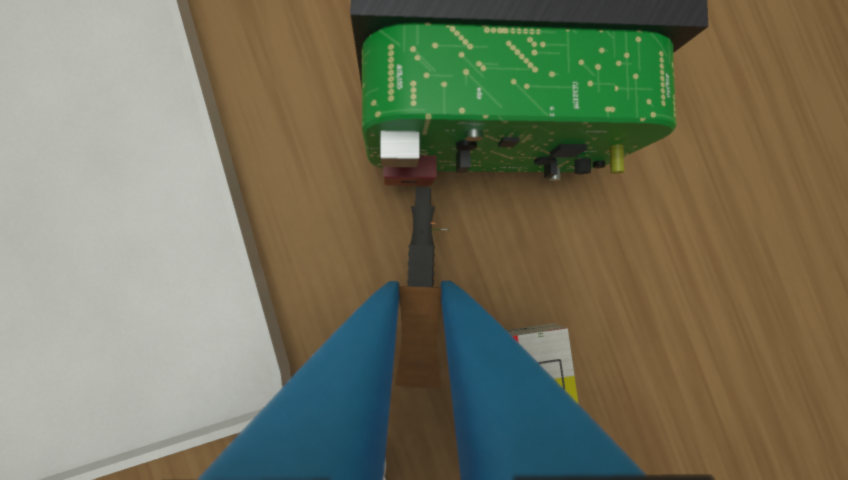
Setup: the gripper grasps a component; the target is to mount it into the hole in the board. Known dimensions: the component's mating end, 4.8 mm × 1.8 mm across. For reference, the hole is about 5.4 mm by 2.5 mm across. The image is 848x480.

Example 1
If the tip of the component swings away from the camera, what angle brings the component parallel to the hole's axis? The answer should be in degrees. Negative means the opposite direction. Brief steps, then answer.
Tip at [423, 187]
50 mm back along its center line: [418, 353]
If it were straight, that would be at [424, 353]
The difference has a component of 0.5 px nearer to the camera
At about 0.65 px/mm, that's 0.5 / 0.65 = 0.8 mm
Its tail end leans asin(0.8 / 50) = 1° that way, so its tip points further from the camera
=> -1
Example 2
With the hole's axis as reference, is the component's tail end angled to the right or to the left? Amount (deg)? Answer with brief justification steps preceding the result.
Tip at [423, 187]
50 mm back along its center line: [418, 353]
If it were straight, that would be at [424, 353]
The difference has a component of 5.6 px to the left
At about 3.35 px/mm, that's 5.6 / 3.35 = 1.7 mm
Its tail end leans asin(1.7 / 50) = 2° that way, so its tip points to the right
=> 2° left
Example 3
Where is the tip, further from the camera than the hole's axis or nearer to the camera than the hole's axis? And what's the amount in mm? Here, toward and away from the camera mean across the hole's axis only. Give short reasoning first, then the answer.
Tip at [423, 187], hole at [409, 182]
Gap along the axis ≈ 2.3 mm
Pushed straight in, it lands at [423, 180]
Its miss has a component of 1.3 px nearer to the camera
Scale that way ≈ 0.63 px/mm
Offset = 1.3 / 0.63 = 2.1 mm
=> 2.1 mm nearer
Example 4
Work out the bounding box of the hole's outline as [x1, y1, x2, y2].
[400, 181, 417, 182]
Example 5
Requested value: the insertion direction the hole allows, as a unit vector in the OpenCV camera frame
[0.00, -1.00, 0.07]
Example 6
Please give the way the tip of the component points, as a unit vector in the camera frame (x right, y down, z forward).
[0.03, -1.00, 0.08]
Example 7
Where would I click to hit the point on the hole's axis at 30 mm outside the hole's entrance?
[409, 278]
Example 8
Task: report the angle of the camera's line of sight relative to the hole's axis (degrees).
79
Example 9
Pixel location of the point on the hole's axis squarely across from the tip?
[409, 189]
